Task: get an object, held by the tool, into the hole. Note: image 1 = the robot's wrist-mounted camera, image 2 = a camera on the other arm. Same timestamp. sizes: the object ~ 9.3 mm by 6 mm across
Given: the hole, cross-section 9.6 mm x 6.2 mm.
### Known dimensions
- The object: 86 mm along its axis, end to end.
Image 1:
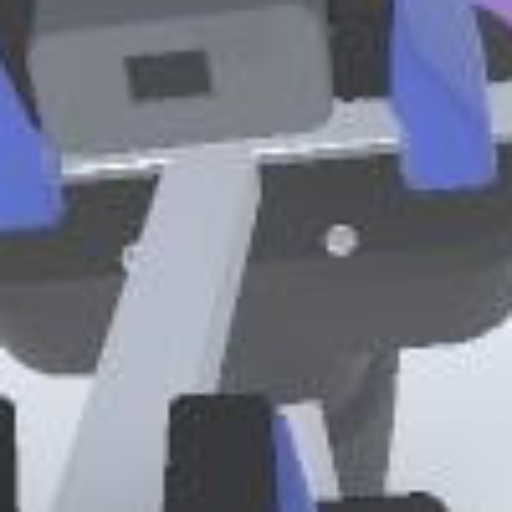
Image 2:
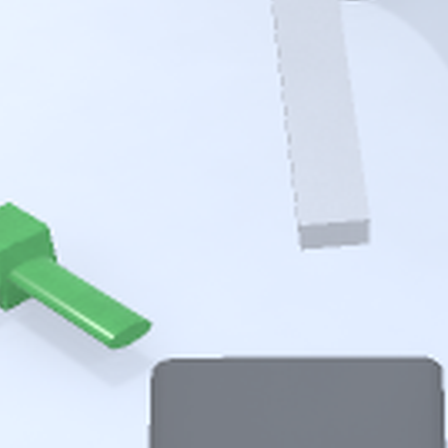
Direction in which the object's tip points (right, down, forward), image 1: [0.14, -0.51, 0.85]
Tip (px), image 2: [334, 234]
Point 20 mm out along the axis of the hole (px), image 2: [290, 237]
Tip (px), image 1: [215, 172]
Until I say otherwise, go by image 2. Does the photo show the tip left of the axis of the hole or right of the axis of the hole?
Right
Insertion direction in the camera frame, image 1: [0.02, -0.61, 0.79]
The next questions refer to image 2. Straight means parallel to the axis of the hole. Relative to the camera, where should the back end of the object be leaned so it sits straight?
Toward the camera
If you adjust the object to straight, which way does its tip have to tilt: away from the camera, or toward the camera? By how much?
Away from the camera, 7.6 degrees
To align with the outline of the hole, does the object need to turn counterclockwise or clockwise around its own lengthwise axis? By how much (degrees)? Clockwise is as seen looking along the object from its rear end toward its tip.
0.8 degrees clockwise
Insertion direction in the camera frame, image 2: [0.02, 0.97, -0.26]
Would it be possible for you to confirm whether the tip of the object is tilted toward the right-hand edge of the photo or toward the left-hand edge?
It is tilted toward the right-hand edge.
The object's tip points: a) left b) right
b
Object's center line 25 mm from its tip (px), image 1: [180, 296]
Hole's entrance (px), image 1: [169, 78]
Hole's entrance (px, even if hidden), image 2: [290, 381]
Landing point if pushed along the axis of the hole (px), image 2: [336, 381]
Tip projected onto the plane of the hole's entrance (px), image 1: [217, 71]
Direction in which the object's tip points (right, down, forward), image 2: [0.13, 0.92, -0.38]
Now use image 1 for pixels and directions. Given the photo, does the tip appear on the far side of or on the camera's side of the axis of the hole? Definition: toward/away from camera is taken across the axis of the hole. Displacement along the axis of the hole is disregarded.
Camera's side
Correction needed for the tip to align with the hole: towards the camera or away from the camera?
Away
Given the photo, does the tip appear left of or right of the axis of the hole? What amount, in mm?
5.7 mm right
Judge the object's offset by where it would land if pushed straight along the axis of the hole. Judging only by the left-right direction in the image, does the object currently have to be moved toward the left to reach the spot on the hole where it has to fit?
Yes
